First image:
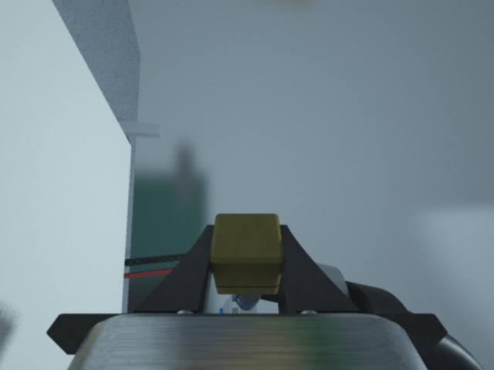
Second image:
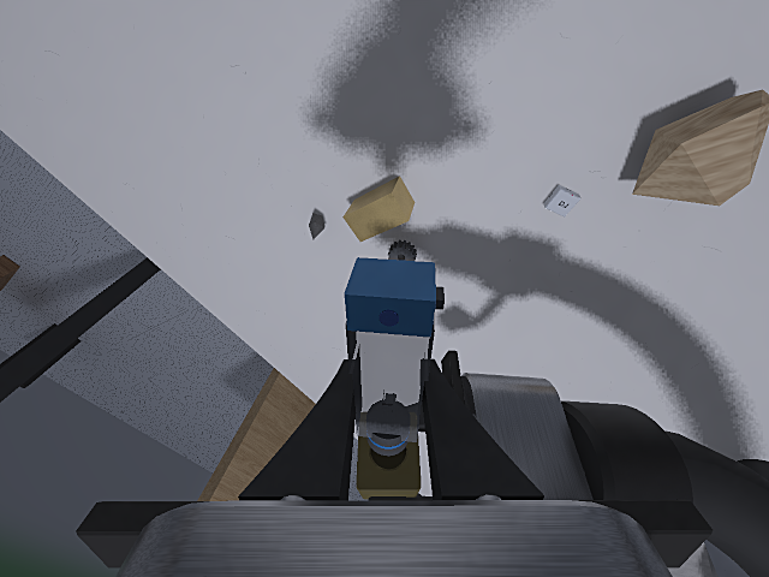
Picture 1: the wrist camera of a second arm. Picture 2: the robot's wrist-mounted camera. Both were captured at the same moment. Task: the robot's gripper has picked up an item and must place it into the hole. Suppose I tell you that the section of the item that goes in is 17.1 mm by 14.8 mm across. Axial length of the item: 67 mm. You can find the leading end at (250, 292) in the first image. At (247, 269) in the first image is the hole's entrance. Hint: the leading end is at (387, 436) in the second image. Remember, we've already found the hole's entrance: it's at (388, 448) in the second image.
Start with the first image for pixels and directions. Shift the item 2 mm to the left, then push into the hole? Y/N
No. Swing the item's back end 16.9 deg to the right, pivoting on its leading end. Turn it 6.2 deg anticlockwise, as seen from its back end. Then make that move, and slide it straight in.
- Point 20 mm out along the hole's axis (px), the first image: (247, 285)
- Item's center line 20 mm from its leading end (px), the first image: (242, 303)
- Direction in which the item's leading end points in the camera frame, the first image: [0.29, -0.73, -0.61]
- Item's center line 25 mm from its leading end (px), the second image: (389, 390)
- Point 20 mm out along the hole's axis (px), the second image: (388, 436)
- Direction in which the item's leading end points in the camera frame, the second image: [-0.01, 0.82, 0.58]
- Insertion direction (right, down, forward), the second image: [0.01, 0.61, 0.79]
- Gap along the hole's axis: 30 mm
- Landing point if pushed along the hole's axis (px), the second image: (388, 454)
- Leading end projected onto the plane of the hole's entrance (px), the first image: (251, 269)
